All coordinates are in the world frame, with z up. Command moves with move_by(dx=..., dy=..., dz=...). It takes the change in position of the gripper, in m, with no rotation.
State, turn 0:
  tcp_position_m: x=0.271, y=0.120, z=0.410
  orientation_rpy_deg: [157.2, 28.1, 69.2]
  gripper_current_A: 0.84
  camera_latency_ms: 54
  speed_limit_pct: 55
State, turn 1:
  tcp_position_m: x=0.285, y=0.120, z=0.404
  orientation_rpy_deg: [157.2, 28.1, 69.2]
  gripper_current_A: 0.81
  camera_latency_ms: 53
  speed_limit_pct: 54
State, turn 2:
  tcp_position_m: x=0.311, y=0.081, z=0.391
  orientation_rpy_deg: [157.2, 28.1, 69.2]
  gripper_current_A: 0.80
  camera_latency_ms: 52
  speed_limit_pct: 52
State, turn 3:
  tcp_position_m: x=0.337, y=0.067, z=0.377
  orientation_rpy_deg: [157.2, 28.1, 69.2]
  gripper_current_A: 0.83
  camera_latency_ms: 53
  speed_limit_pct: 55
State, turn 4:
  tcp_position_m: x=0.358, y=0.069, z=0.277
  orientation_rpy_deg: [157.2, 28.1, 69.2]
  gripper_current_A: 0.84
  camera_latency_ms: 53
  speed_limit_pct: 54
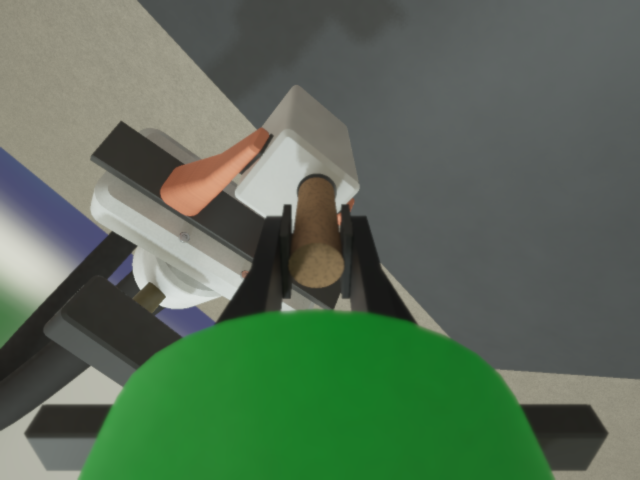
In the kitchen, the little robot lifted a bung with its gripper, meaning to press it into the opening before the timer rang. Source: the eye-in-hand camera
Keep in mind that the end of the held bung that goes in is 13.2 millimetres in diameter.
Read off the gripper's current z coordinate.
0.277
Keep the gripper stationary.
move_by(dx=0.000, dy=0.000, dz=0.000)
